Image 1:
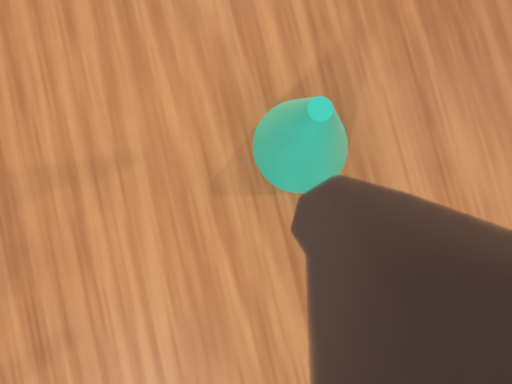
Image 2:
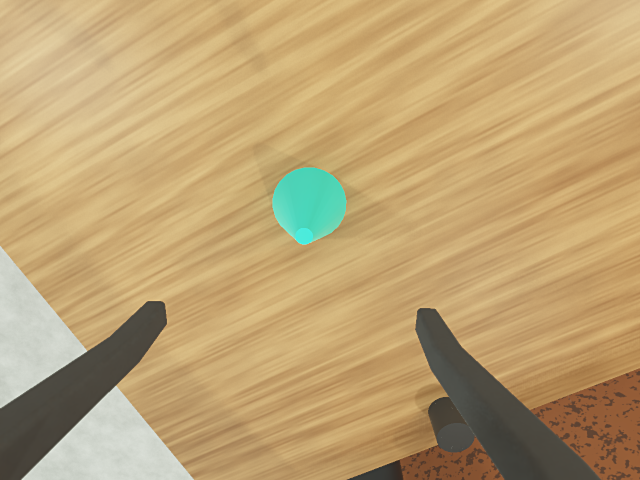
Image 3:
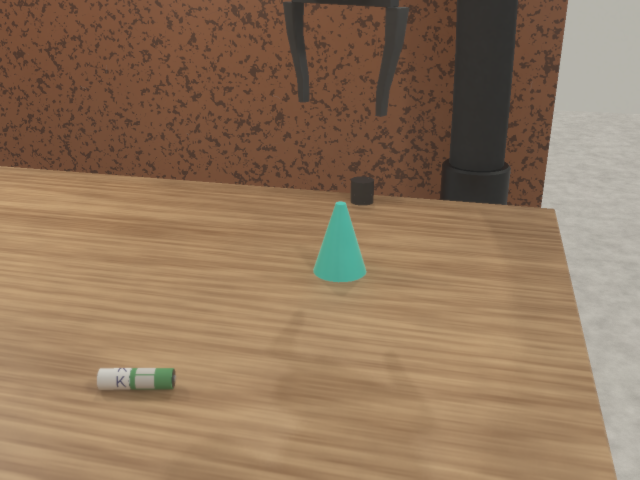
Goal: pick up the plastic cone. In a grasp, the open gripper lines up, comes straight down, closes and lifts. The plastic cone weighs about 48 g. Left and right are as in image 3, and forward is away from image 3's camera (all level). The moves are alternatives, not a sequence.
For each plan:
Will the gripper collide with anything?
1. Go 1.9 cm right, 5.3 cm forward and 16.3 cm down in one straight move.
Yes.
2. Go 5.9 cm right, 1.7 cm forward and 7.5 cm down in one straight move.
No.
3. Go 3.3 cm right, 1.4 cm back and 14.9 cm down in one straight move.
Yes.
